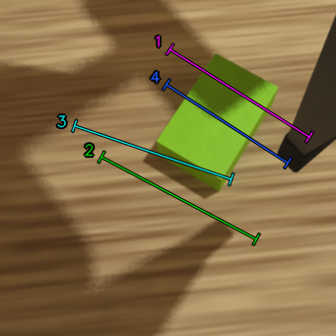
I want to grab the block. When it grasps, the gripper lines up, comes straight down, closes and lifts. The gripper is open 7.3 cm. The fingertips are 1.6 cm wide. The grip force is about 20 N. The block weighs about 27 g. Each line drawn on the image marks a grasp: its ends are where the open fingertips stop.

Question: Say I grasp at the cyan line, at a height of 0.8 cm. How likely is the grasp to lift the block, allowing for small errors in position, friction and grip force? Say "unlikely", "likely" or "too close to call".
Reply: unlikely
